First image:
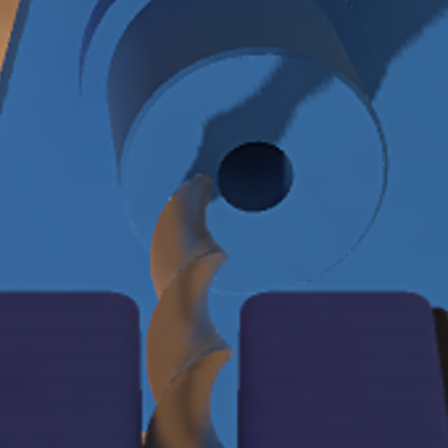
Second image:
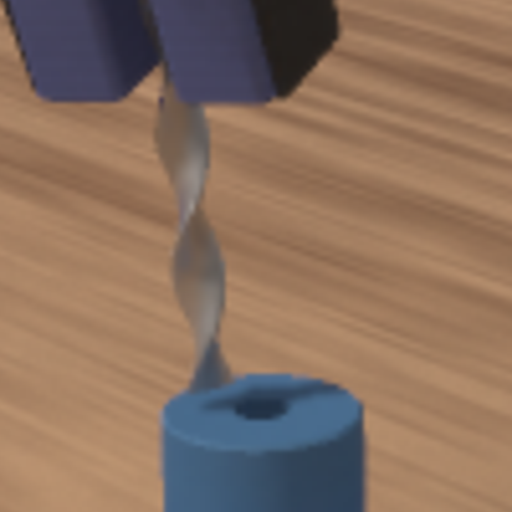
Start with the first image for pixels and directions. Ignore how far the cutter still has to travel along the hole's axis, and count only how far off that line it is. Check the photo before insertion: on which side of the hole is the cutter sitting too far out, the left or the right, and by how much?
The left, 5.0 mm
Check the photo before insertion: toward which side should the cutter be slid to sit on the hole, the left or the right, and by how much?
The right, 5.0 mm
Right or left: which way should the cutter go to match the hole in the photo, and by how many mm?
Right, 5.0 mm
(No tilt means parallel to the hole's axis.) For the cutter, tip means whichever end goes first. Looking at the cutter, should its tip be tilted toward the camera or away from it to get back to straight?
toward
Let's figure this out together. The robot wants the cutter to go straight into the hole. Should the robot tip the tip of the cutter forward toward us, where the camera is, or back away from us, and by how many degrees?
Forward toward us, 2 degrees.
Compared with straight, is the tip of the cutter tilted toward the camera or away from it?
The tip is tilted 2° away from the camera.
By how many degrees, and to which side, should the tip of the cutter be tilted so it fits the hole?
5° to the left
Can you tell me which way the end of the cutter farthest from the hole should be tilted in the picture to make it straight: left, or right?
Right
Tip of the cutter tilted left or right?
Right
